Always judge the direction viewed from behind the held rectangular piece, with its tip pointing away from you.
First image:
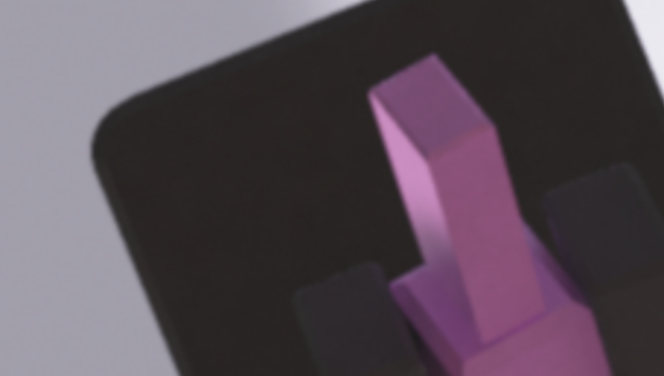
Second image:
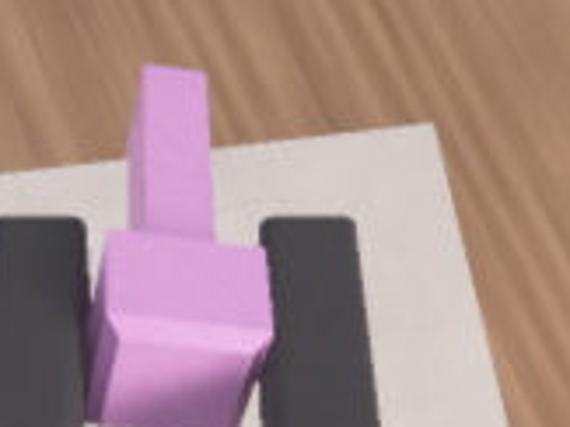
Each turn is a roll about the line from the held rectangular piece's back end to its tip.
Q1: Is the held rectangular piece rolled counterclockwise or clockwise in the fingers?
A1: clockwise
